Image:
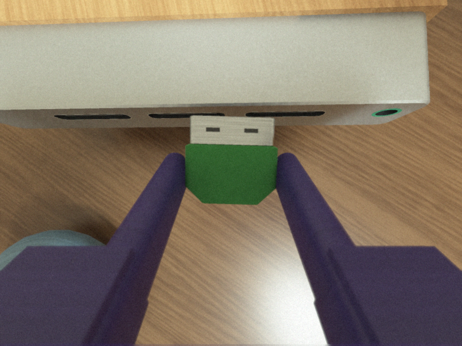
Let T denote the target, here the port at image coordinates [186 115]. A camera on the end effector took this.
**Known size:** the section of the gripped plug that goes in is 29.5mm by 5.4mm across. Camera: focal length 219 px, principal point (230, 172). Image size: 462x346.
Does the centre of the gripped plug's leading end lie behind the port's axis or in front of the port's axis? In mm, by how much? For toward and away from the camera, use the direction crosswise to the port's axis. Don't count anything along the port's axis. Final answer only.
In front, 12.1 mm

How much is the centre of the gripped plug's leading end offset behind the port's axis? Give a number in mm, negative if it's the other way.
-12.1

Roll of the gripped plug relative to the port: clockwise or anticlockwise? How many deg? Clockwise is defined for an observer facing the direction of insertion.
Clockwise, 3°

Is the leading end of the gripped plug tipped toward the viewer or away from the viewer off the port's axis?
Toward

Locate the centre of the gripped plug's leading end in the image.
(232, 117)

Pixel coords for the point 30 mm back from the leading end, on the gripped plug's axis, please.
(230, 201)

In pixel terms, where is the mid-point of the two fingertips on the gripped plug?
(231, 170)

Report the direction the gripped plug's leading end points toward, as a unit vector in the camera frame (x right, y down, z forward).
[0.03, -0.99, -0.10]

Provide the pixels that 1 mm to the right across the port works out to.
2.6

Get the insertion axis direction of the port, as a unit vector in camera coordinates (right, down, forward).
[0.00, -1.00, 0.05]

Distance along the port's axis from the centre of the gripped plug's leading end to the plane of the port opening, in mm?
4.0 mm

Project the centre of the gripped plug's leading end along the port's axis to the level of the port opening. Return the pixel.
(232, 106)

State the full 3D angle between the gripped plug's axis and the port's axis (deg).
9°

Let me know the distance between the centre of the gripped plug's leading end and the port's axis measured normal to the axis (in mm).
20.8 mm
